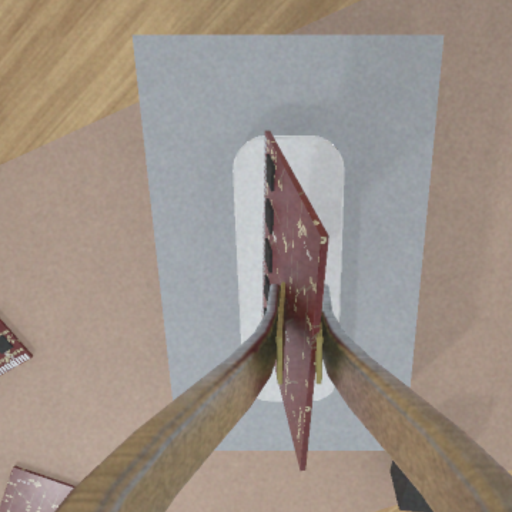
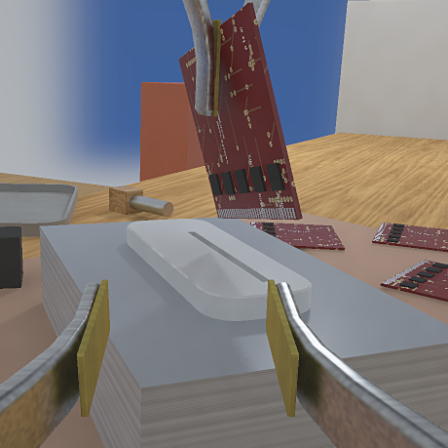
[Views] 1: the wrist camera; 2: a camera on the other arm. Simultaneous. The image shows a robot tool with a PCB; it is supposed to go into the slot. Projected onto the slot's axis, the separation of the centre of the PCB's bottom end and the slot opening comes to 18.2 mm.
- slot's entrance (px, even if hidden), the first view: (277, 265)
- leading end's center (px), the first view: (265, 234)
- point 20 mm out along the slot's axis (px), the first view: (275, 285)
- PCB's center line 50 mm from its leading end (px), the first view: (296, 327)
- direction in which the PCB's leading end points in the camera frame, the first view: [-0.22, -0.53, 0.82]
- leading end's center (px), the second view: (254, 218)
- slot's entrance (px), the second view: (223, 253)
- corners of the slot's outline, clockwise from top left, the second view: (187, 232), (194, 231), (271, 281), (262, 282)
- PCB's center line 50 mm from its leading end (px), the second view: (221, 83)
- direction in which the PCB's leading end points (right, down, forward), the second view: [0.25, 0.96, 0.14]
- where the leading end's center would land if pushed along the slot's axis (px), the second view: (251, 265)
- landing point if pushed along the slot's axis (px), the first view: (268, 220)
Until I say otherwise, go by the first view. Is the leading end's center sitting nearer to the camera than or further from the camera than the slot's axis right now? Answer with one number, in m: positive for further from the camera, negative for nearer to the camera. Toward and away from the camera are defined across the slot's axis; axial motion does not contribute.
-0.0175
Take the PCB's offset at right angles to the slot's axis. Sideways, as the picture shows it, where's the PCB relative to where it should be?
Too far left
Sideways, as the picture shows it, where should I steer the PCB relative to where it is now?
Further right
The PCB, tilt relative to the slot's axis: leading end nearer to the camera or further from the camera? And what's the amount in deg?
nearer, 10 degrees
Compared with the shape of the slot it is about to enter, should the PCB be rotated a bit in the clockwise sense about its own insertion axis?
No
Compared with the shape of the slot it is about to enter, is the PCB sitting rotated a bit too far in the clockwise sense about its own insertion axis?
Yes
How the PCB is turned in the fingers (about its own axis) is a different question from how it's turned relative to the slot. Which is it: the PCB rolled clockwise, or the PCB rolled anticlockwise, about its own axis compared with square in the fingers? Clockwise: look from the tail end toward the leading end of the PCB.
clockwise
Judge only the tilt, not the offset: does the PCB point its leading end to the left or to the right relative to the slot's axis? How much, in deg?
left, 15 degrees
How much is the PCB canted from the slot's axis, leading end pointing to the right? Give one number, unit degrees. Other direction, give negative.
-15
